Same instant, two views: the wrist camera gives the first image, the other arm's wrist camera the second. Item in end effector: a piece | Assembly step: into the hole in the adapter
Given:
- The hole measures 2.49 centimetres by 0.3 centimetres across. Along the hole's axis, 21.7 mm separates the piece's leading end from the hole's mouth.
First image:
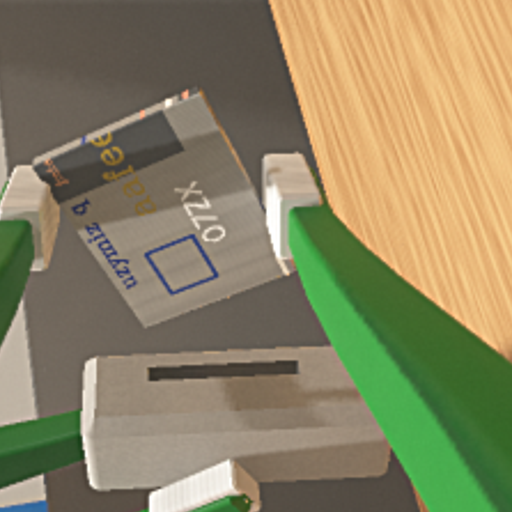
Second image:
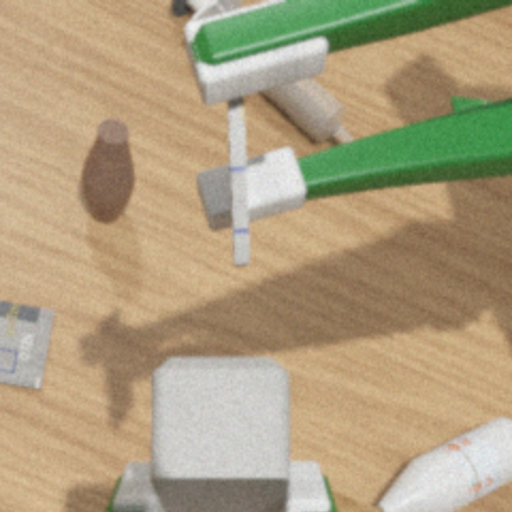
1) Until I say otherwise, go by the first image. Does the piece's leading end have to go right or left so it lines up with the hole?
right

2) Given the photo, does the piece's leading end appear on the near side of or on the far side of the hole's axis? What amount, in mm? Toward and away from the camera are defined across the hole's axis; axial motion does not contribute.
near side, 5 mm

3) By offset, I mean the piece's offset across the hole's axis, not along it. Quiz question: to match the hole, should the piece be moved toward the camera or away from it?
Away from it

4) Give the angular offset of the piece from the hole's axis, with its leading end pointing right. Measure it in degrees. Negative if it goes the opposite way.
24

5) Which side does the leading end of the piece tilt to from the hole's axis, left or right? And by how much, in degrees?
right, 24 degrees

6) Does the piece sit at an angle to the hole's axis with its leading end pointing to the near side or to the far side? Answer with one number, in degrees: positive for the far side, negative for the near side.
-1
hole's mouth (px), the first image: x=223, y=370
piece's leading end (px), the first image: x=218, y=296
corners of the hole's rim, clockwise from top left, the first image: x=147, y=367, x=297, y=359, x=300, y=373, x=147, y=381
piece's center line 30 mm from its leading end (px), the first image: x=121, y=138
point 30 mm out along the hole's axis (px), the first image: x=222, y=230
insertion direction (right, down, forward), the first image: [0.03, 0.76, 0.65]
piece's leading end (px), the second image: x=241, y=265
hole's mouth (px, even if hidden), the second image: x=208, y=404
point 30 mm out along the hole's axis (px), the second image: x=209, y=218
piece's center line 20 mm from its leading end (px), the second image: x=235, y=124
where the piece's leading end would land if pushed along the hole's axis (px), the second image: x=241, y=402
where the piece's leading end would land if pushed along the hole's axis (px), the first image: x=219, y=393

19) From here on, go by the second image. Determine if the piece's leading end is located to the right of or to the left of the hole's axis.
right

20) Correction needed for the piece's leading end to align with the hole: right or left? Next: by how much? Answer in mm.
left, 5 mm
